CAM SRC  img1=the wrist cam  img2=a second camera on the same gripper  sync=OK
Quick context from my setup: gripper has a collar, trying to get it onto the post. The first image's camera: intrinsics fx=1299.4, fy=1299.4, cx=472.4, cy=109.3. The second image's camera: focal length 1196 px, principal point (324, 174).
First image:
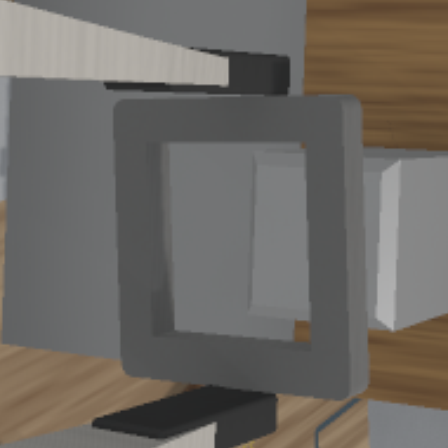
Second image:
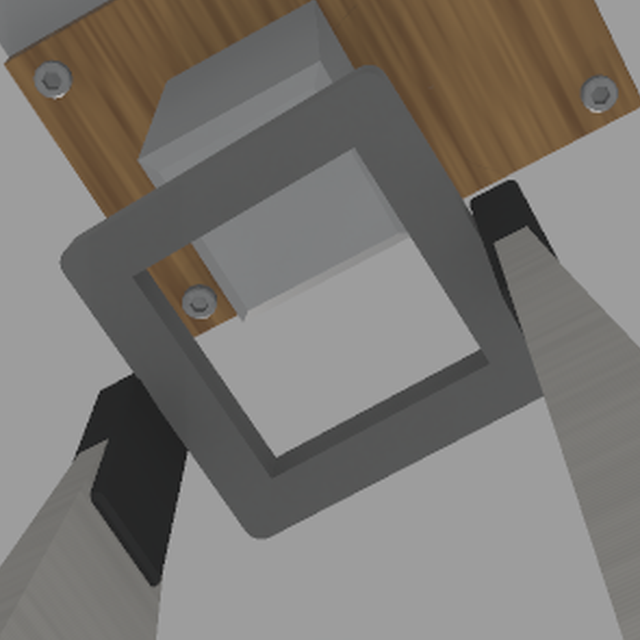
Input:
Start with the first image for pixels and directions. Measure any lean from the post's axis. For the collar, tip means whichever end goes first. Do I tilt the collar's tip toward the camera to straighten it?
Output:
No.

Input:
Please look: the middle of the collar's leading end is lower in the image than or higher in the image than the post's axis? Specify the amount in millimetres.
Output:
Higher, 2 mm

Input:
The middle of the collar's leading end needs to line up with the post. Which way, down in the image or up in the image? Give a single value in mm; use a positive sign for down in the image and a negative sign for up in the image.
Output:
2

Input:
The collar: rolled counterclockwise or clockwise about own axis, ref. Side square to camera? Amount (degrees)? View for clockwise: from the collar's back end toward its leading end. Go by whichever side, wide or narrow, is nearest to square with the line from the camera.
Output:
Clockwise, 10°

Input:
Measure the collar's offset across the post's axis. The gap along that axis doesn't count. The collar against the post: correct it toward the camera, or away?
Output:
away

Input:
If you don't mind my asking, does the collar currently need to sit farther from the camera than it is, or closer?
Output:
farther

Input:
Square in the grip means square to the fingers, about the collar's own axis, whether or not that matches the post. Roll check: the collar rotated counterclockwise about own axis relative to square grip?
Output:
Yes

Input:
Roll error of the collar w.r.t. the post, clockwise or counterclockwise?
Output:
Counterclockwise

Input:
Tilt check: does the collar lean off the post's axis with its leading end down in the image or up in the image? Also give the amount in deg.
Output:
Up, 1°
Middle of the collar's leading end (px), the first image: (247, 239)
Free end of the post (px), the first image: (315, 239)
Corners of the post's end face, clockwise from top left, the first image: (256, 164), (381, 172), (376, 318), (251, 304)
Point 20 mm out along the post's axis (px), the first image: (241, 252)
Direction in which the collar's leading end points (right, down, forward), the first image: [0.48, -0.03, 0.88]
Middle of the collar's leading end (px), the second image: (314, 303)
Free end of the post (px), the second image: (279, 202)
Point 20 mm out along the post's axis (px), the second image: (278, 271)
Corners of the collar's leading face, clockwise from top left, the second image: (64, 242), (375, 56), (563, 364), (260, 522)
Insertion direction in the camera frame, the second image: [-0.03, -0.34, 0.94]
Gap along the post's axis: 24 mm
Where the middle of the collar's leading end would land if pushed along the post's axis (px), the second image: (310, 216)
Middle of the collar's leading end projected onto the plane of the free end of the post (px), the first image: (335, 225)

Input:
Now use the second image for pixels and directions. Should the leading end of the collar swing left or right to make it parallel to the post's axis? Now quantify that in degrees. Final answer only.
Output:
Left, 5°
